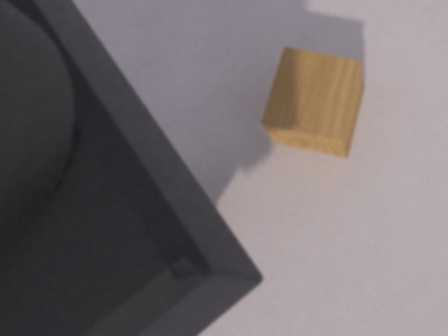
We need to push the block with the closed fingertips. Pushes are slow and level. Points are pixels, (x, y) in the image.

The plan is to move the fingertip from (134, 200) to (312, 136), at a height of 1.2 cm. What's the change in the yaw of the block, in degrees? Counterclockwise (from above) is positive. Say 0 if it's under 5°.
26

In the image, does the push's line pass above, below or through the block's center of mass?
Below it

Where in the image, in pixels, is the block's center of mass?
(316, 104)

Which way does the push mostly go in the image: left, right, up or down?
right
